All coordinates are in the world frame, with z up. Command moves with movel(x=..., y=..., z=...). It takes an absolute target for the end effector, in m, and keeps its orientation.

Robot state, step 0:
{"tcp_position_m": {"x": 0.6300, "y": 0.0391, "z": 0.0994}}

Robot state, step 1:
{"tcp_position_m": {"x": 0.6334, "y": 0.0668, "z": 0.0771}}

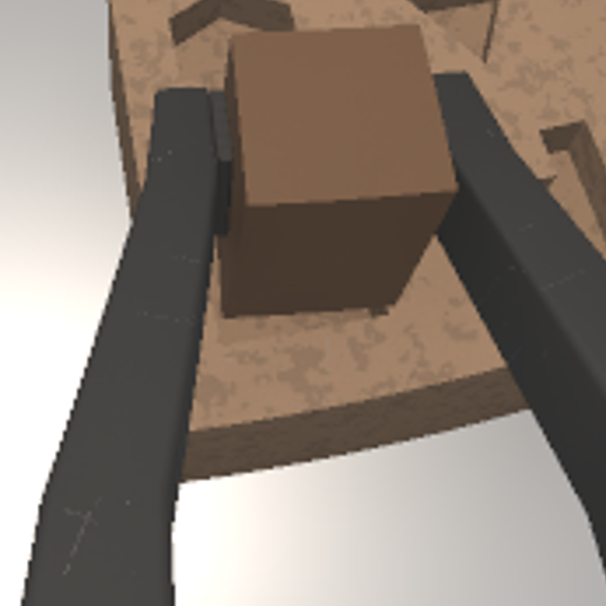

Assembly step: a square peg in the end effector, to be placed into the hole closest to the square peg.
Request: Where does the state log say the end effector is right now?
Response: {"x": 0.6334, "y": 0.0668, "z": 0.0771}
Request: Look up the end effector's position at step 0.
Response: {"x": 0.6300, "y": 0.0391, "z": 0.0994}
